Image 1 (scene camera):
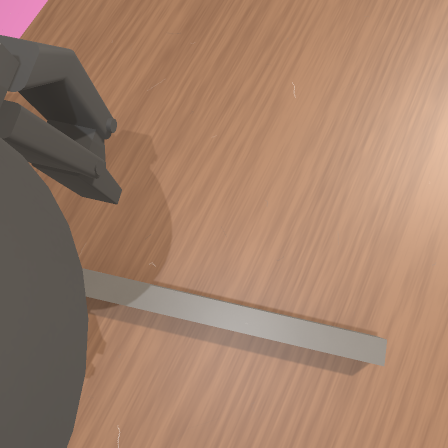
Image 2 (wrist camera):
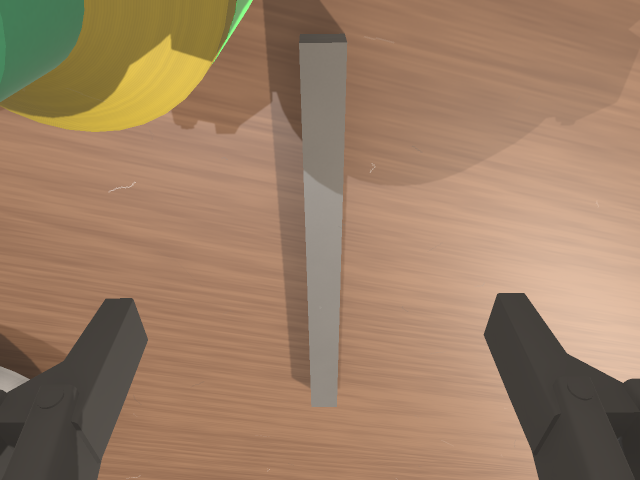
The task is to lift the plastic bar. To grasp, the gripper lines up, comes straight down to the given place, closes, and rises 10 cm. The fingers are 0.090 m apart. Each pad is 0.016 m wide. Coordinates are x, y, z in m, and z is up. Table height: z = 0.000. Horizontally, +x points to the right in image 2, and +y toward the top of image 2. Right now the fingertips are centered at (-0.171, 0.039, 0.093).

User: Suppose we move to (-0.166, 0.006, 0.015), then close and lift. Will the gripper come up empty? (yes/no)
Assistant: yes

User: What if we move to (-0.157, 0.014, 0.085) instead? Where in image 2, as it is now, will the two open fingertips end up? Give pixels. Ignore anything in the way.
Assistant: (213, 357) and (506, 353)
